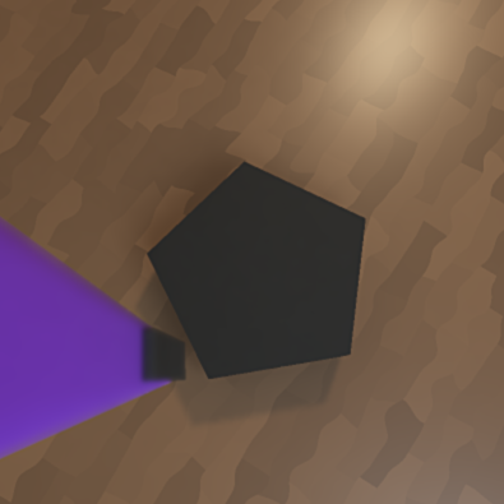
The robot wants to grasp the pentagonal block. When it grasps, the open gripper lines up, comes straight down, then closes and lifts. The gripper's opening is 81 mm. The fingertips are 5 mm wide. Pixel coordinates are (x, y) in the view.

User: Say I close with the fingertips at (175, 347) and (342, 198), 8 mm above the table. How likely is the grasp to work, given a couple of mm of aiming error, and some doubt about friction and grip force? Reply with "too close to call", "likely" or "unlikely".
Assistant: likely
